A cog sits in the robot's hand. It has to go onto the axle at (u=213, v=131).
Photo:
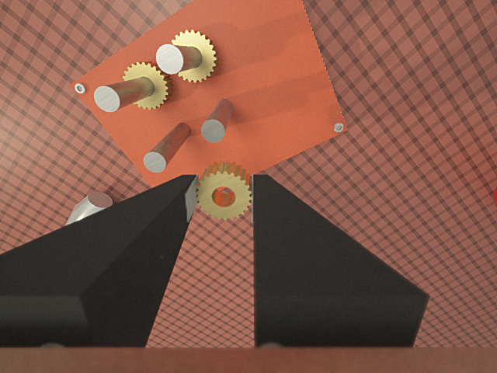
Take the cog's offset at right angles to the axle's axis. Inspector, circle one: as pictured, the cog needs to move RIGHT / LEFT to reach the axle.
Left
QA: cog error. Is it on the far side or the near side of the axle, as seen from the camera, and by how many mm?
Far side, 25.9 mm
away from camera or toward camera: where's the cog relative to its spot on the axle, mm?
away from camera, 25.9 mm
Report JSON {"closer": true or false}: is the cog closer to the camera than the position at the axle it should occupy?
{"closer": false}
